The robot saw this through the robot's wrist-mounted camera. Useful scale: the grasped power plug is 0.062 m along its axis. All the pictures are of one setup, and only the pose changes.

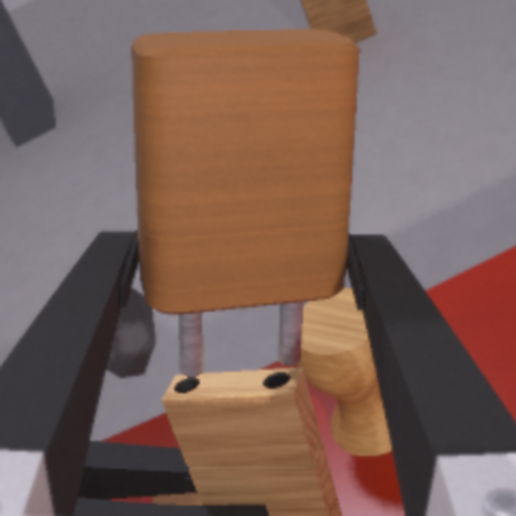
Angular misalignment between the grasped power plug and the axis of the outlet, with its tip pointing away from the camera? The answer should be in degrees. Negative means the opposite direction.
3
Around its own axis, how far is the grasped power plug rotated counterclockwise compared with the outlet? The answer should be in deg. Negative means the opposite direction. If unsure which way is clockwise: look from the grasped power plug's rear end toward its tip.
29
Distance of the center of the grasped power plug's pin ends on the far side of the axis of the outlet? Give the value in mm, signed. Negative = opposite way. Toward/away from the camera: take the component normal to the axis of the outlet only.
-2.9
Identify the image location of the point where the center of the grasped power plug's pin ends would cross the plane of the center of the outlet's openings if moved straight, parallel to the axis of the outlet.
[247, 386]

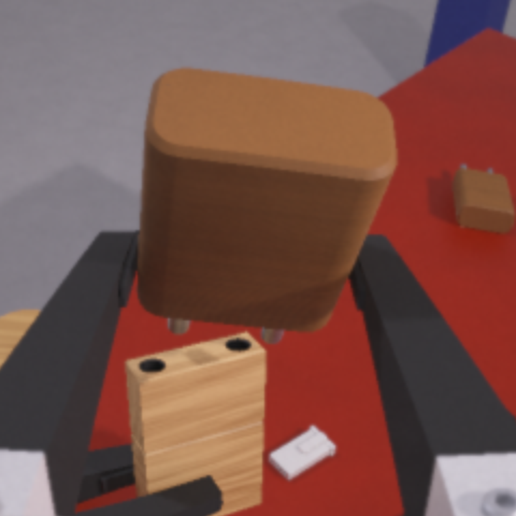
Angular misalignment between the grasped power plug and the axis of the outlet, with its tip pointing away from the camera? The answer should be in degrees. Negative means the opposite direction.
30
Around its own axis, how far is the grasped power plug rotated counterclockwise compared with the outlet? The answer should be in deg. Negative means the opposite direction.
-27
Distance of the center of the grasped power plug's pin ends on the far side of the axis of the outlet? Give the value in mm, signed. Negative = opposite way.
2.5
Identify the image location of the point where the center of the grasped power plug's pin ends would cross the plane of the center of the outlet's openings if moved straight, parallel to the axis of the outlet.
[224, 348]

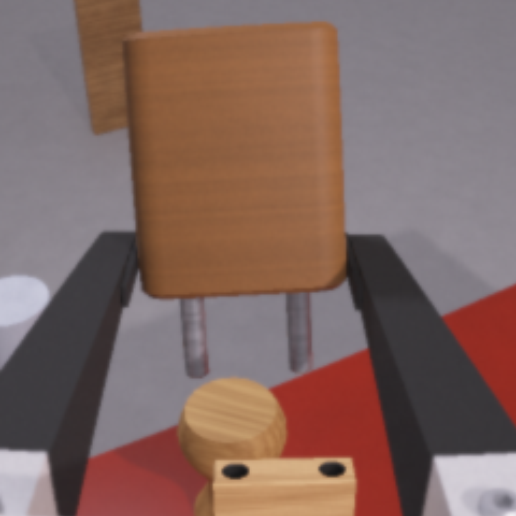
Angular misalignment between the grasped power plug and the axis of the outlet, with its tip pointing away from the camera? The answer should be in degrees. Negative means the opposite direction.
-7
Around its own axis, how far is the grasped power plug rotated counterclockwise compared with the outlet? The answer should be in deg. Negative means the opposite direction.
0
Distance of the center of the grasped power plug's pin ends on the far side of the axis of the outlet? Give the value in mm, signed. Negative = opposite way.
0.5
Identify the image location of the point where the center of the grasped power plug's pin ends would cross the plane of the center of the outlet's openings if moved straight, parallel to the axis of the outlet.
[250, 469]

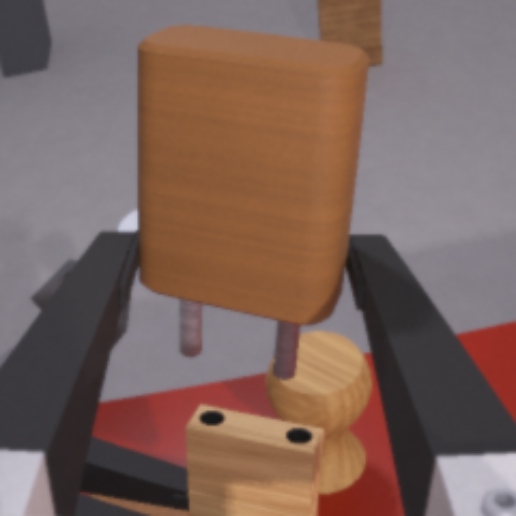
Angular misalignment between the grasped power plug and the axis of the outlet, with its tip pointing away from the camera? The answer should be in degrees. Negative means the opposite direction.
4
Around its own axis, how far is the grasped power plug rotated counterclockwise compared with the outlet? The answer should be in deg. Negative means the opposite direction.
0
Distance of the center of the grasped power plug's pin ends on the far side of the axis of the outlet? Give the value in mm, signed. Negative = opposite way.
-3.8
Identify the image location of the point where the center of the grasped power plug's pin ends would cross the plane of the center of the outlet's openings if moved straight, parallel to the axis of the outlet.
[236, 437]
